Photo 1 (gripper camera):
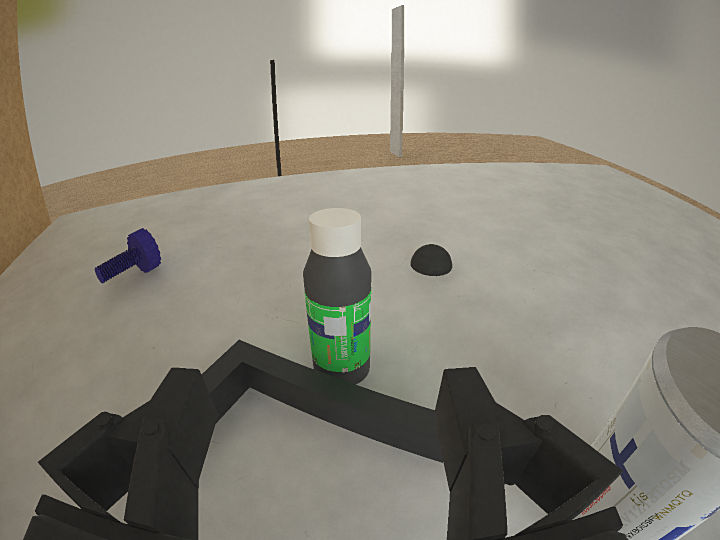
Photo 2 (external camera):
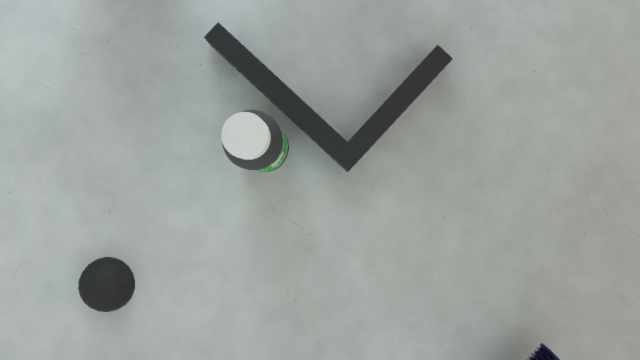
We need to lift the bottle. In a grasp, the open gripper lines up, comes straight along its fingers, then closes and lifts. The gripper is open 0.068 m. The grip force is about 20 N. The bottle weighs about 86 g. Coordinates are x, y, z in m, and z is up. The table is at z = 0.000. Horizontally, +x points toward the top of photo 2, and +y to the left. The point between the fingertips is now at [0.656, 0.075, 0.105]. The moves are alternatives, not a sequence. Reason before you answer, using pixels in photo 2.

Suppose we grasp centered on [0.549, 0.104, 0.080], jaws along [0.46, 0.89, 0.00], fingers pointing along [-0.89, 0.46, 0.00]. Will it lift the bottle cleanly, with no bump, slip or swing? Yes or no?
Open fingertips: [210, 110] and [301, 158]
Their height above the table: 0.080 m
Way in: clear.
The fingers overlap it by 0.016 m from their tips.
Width at the pads: 0.038 m
Once gripped, the pads press on it about 15° from head-on.
Weight: about 86 g
Center of mass: [256, 142]
The pads can hold that.
Answer: Yes

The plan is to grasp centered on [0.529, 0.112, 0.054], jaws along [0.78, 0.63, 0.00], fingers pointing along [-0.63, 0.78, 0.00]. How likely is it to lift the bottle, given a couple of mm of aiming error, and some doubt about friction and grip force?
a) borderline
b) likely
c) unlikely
Open fingertips: [219, 129] and [279, 204]
Their height above the table: 0.054 m
Way in: clear.
The fingers overlap it by 0.035 m from their tips.
Width at the pads: 0.039 m
Once gripped, the pads press on it head-on.
Weight: about 86 g
Center of mass: [256, 142]
The pads can hold that.
Answer: b
